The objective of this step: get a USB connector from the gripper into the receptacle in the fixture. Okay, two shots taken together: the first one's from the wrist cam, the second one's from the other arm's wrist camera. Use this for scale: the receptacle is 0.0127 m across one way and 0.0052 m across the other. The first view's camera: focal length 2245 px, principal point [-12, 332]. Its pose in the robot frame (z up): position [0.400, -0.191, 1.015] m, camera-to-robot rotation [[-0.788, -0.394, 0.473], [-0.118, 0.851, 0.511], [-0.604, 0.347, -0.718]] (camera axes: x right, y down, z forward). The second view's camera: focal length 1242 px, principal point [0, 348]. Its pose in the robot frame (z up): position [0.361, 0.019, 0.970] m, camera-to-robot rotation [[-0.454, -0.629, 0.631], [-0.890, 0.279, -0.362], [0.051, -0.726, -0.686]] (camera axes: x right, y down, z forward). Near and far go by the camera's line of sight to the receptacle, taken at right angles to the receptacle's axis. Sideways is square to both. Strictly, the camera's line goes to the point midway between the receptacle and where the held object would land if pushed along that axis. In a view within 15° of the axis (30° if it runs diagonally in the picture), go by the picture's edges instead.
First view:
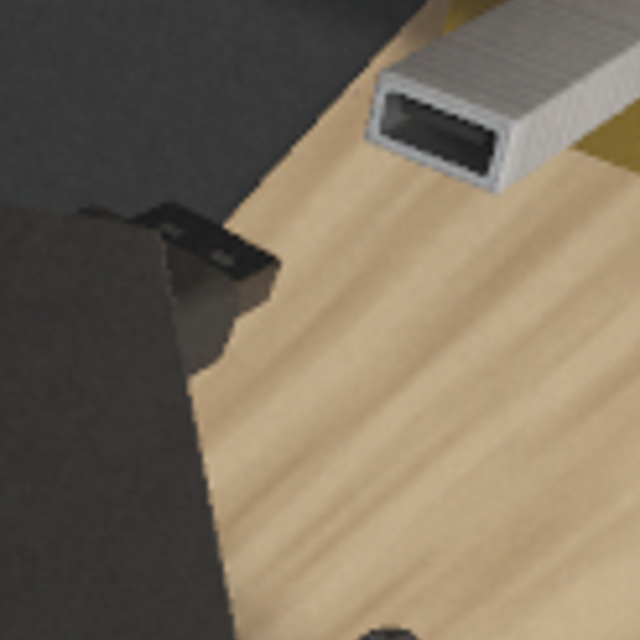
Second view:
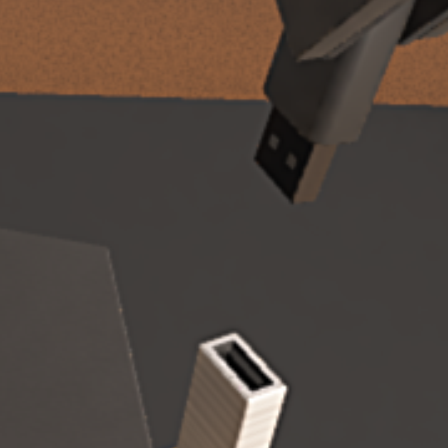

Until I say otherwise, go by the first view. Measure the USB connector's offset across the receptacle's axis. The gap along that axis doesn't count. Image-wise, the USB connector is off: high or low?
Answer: High

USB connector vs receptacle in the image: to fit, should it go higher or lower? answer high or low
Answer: low

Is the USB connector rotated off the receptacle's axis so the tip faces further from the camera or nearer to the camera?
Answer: Further

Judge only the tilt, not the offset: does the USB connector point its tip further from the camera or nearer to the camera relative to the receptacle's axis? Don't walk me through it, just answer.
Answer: Further

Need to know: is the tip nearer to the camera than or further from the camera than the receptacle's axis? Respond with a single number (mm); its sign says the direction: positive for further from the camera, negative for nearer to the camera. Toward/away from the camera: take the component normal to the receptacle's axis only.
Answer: 0.9

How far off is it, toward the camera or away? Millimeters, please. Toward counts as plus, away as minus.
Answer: -0.9 mm

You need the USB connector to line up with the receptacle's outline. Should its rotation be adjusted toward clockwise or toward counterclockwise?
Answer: It should be adjusted toward counterclockwise.

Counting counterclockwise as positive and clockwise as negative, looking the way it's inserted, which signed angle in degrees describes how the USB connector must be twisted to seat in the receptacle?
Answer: 6°
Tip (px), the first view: [220, 250]
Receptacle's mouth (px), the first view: [437, 132]
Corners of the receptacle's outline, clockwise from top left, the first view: [387, 88], [499, 131], [487, 178], [377, 133]
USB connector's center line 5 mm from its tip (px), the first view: [192, 264]
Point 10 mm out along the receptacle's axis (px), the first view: [390, 161]
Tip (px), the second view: [283, 180]
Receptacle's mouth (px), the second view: [242, 365]
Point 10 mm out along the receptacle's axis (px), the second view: [253, 323]
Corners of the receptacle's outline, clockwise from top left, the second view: [210, 346], [234, 338], [275, 384], [251, 392]
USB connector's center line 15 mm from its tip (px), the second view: [314, 97]
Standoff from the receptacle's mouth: 39.0 mm
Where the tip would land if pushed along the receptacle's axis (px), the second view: [237, 359]
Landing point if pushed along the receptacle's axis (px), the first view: [424, 126]

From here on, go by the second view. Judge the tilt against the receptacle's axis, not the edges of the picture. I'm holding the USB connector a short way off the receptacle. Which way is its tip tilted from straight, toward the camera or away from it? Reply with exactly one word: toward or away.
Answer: toward

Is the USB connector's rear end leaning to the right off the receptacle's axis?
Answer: Yes

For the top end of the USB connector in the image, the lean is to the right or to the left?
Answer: right
